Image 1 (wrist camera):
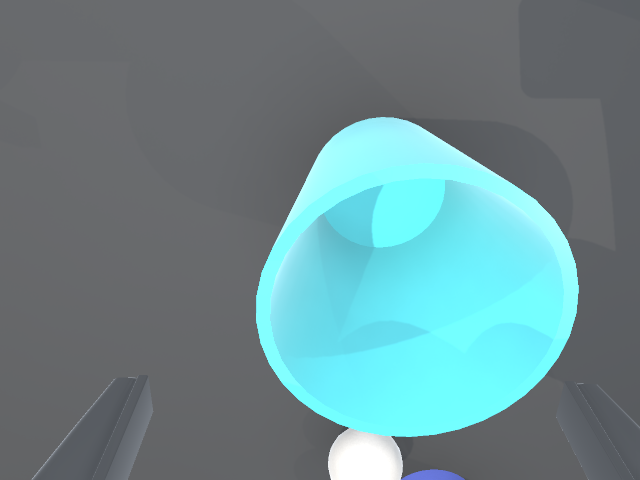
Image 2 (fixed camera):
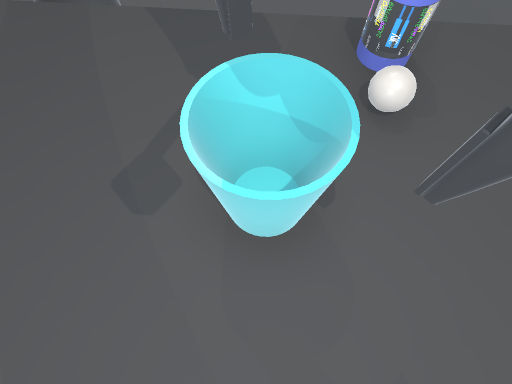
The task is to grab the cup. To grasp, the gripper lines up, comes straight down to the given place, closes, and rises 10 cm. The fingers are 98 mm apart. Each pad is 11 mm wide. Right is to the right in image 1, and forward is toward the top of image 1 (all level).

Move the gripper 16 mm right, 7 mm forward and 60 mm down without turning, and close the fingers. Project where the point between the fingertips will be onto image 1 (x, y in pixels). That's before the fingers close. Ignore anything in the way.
[393, 256]

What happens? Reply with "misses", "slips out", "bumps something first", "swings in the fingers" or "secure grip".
secure grip

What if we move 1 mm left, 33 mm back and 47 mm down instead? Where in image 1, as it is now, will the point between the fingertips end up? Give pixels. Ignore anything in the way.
[343, 378]

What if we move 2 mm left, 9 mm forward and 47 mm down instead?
[341, 268]

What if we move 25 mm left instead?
[250, 395]
